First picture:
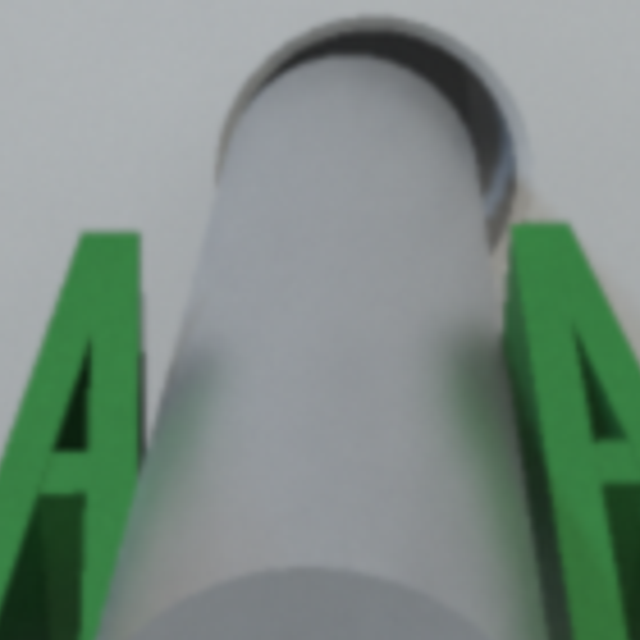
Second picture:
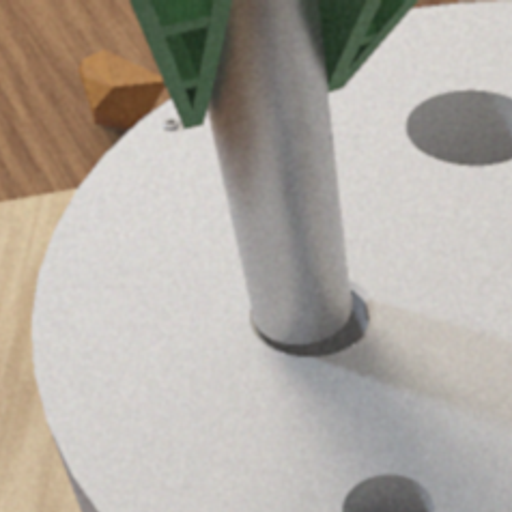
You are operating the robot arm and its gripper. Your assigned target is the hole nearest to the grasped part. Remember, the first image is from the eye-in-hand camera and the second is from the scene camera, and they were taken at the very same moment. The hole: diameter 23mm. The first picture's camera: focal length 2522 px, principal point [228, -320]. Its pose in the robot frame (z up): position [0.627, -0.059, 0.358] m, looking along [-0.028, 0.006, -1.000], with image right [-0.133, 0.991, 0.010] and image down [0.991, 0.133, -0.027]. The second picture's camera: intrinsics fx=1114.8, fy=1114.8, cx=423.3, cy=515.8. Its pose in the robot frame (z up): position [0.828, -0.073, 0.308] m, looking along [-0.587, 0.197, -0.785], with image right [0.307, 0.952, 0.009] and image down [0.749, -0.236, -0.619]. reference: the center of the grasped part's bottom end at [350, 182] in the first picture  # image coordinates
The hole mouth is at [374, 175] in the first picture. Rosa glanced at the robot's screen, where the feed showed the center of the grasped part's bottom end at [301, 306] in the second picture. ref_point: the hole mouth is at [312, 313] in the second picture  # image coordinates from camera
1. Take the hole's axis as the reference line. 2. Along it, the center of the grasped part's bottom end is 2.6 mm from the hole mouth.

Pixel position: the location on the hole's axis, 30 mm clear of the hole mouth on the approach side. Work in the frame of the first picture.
[404, 250]
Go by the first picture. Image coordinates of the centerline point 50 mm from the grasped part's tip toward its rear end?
[338, 392]
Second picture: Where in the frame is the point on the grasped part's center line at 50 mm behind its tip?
[265, 89]
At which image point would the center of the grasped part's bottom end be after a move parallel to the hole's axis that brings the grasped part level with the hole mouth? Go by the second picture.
[302, 316]
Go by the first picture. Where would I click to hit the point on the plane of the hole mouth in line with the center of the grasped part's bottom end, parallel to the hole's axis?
[348, 176]
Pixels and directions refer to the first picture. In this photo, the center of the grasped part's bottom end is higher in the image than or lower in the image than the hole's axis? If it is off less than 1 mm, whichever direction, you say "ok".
ok
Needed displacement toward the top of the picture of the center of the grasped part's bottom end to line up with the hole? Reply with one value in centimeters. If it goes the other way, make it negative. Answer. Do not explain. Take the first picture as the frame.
0.01
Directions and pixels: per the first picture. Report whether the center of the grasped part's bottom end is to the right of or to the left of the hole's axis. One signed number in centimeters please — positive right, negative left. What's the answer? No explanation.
-0.20
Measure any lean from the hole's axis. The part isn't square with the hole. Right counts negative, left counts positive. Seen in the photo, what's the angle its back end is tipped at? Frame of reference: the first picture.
4°
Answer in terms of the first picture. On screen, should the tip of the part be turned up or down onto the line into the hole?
down
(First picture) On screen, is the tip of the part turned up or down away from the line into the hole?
up
